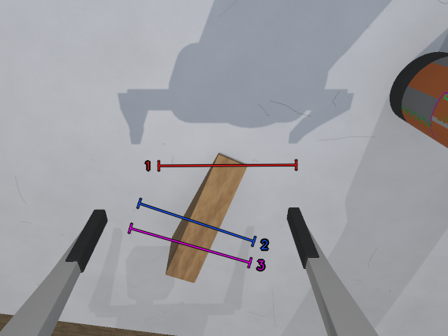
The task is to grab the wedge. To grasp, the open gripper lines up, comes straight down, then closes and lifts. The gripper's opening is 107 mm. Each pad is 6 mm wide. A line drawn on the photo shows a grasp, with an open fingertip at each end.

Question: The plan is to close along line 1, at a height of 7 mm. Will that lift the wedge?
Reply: No
